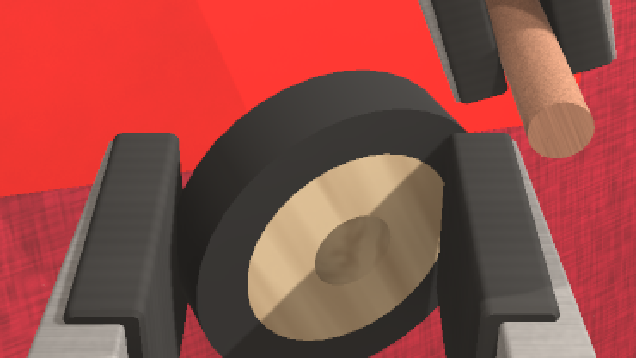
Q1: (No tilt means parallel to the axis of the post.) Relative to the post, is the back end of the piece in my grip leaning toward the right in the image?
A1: Yes
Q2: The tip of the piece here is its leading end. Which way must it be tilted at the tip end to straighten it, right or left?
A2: right
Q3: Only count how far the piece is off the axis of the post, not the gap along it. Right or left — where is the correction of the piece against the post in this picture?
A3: Right
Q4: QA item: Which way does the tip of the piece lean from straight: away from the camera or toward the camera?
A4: The tip leans 8° toward the camera.
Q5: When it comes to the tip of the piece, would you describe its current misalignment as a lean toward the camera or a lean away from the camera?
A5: Toward
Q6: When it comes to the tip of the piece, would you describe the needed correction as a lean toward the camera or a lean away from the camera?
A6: Away
